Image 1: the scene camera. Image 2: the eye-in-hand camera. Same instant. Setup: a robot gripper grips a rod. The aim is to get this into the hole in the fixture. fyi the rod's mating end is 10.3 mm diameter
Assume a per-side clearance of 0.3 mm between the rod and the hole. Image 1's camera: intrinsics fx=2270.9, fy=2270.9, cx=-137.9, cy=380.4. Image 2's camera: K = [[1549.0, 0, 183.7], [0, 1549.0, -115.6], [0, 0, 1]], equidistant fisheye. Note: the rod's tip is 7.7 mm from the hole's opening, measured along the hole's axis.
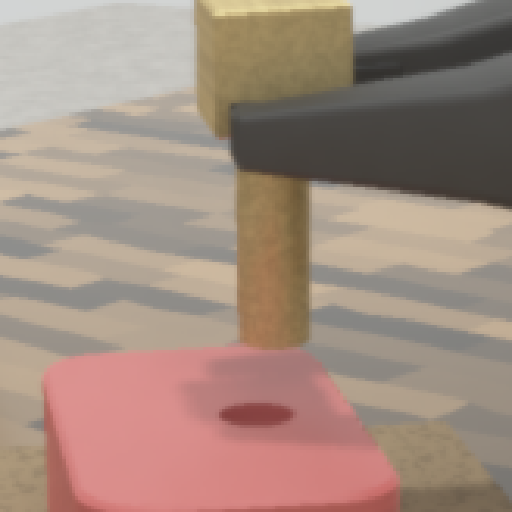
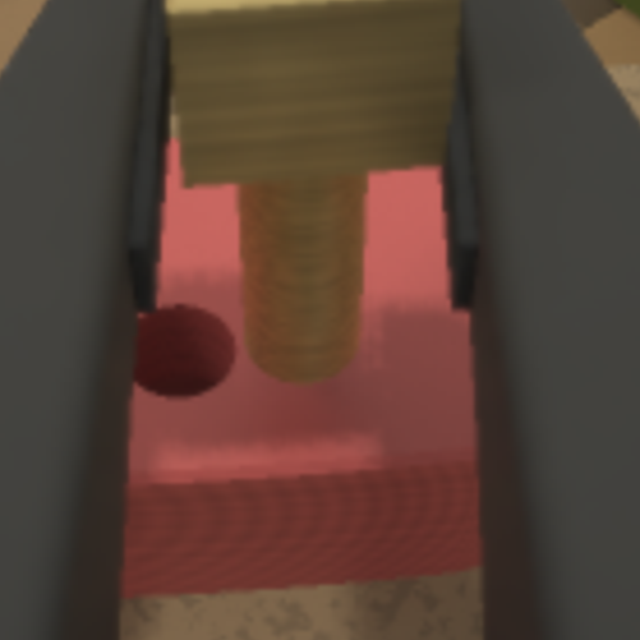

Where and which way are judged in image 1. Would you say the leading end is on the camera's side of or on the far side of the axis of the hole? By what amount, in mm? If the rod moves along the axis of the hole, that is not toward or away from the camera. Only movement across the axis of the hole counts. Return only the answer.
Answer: far side, 12 mm
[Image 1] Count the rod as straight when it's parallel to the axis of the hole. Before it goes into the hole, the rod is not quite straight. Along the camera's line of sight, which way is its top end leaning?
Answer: Toward the camera
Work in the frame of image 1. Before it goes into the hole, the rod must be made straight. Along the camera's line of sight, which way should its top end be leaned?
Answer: Away from the camera
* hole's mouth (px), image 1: (256, 414)
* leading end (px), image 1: (274, 338)
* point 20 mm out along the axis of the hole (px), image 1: (254, 276)
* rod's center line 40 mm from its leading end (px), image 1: (271, 64)
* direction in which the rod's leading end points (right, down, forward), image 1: [0.07, 0.95, 0.32]
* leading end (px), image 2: (302, 336)
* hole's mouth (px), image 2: (178, 350)
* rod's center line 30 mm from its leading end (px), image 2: (301, 105)
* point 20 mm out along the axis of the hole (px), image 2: (171, 218)
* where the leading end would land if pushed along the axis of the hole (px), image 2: (299, 383)
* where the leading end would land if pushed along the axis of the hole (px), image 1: (275, 389)
